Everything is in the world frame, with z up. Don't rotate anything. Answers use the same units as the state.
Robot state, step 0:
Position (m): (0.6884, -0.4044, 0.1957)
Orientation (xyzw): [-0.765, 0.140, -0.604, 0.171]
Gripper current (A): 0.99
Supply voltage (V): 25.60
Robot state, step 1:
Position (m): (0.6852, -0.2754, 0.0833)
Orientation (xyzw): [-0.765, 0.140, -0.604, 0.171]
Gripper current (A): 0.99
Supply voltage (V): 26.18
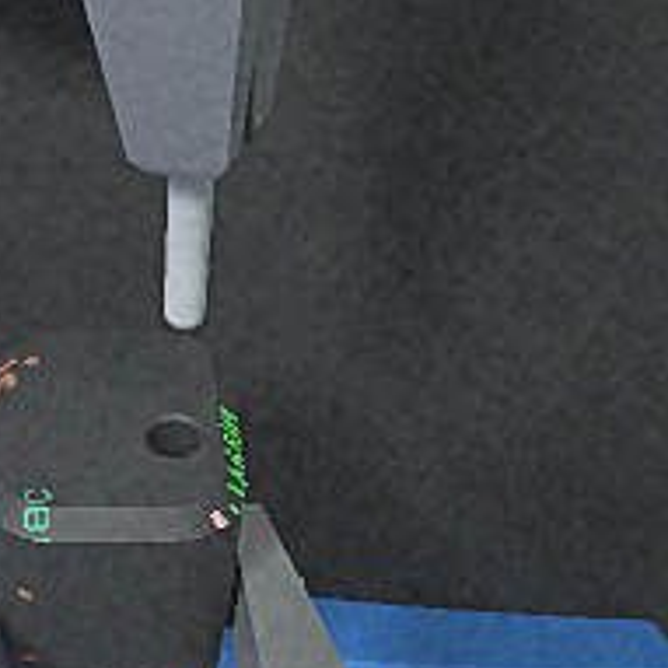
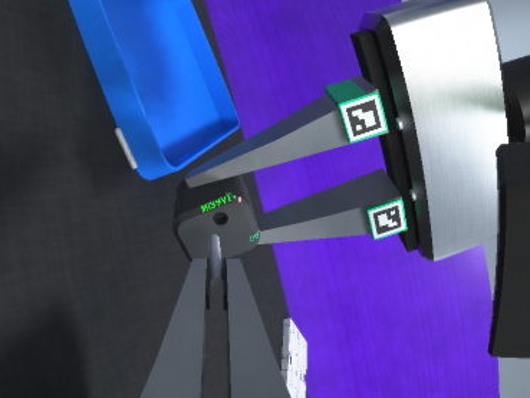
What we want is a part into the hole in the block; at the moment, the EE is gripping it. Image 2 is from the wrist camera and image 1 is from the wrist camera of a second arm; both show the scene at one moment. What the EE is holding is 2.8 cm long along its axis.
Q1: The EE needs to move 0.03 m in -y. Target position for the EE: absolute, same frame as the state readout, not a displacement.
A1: (0.6852, -0.3054, 0.0833)
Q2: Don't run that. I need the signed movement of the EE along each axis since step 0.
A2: (-0.0032, 0.1290, -0.1124)
